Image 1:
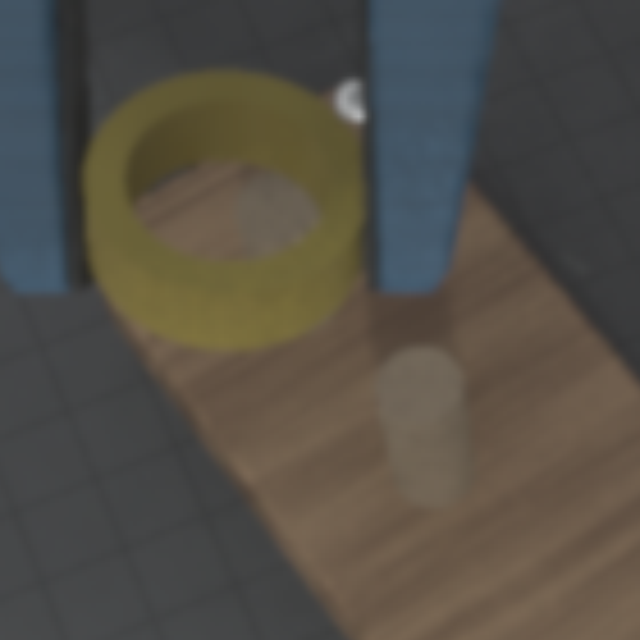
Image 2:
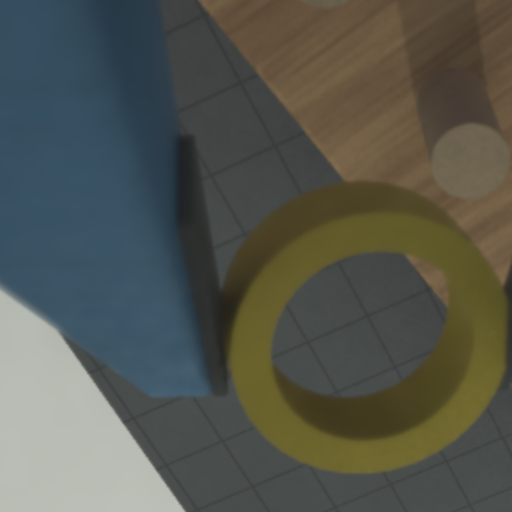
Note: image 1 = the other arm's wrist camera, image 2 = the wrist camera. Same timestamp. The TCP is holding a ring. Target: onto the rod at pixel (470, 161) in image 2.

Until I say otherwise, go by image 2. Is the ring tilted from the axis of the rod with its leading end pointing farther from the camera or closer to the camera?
farther

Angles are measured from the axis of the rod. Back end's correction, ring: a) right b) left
b

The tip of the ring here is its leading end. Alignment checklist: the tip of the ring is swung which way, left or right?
left

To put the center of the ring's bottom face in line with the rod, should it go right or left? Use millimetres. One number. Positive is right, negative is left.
17.3

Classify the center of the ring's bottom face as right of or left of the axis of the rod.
left

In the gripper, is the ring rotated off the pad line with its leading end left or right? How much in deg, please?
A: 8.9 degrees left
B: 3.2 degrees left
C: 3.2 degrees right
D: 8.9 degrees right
A
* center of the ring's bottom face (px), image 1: (227,239)
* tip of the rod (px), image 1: (419,385)
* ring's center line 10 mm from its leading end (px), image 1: (228,182)
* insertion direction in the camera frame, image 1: [-0.01, 0.49, 0.87]
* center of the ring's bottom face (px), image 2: (354,310)
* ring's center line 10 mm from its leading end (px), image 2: (373,347)
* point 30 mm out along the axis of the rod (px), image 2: (502,261)
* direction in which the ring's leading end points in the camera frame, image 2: [-0.26, -0.46, 0.85]
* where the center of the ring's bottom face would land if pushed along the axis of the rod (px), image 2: (340,178)
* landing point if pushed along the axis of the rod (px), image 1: (274,401)
